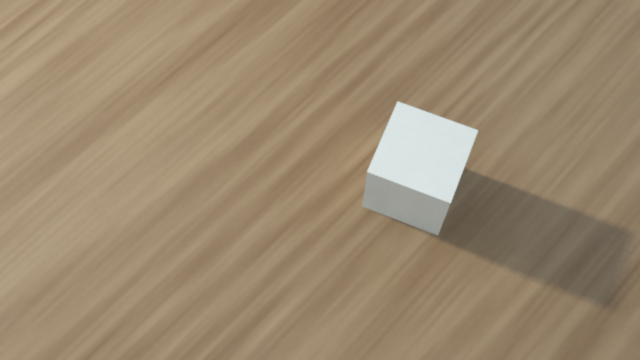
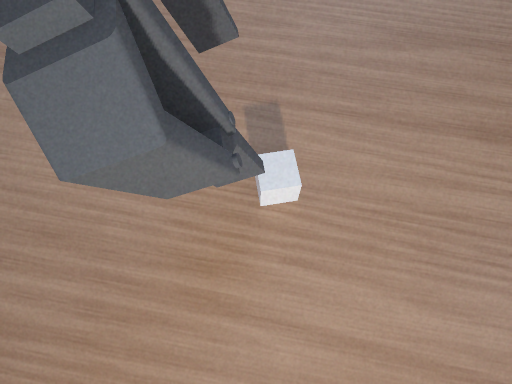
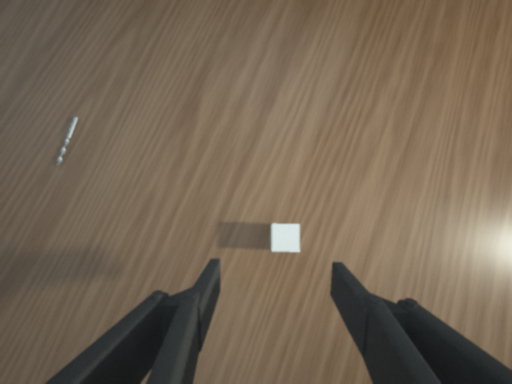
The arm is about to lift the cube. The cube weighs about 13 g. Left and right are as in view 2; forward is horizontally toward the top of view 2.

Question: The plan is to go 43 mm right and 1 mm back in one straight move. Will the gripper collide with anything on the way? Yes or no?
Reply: No
